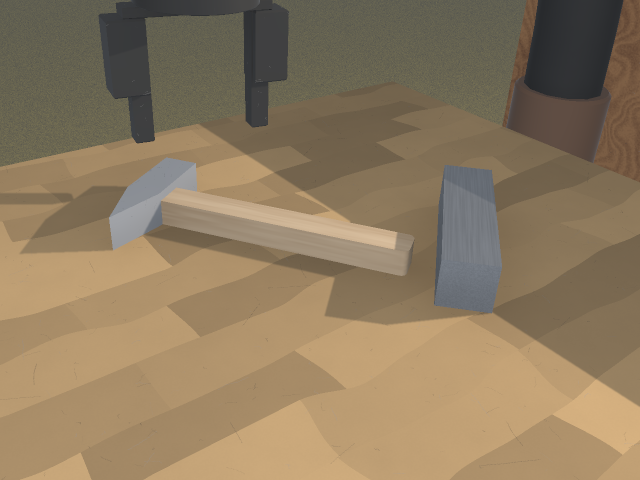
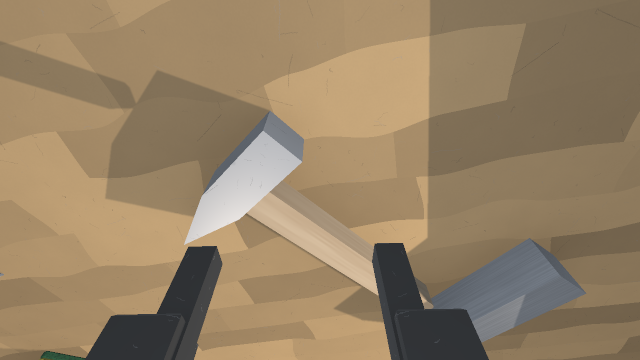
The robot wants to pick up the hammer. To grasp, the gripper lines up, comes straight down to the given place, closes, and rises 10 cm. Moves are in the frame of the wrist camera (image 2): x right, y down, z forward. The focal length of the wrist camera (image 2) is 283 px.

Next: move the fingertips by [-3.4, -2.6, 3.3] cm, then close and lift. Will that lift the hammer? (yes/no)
yes

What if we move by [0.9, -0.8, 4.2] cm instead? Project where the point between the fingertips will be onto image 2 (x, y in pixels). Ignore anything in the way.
[318, 218]

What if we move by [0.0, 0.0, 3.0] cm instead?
[301, 237]

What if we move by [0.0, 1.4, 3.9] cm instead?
[302, 259]

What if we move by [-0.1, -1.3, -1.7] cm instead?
[290, 226]
